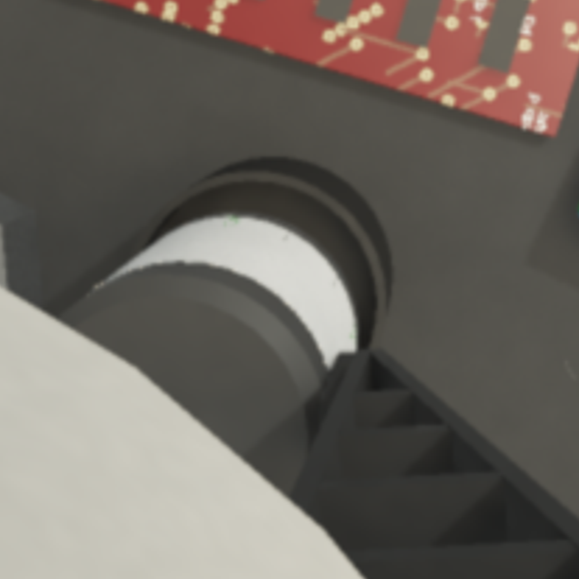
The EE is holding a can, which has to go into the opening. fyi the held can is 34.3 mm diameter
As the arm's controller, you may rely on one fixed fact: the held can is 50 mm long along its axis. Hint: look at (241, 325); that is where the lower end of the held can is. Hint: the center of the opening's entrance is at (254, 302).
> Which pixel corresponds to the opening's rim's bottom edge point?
(255, 422)
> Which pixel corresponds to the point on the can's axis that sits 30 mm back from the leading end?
(202, 383)
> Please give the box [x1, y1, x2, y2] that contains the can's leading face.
[140, 224, 344, 425]
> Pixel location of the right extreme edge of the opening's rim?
(377, 304)
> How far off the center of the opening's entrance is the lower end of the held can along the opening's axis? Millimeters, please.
9 mm
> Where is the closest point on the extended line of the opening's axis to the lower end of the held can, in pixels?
(245, 315)
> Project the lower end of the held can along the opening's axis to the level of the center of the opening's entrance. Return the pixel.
(251, 312)
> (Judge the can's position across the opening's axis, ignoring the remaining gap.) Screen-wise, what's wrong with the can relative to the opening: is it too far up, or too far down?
It's too far down on the screen.
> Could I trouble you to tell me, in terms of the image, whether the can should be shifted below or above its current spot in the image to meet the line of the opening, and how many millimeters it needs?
Above, 1 mm
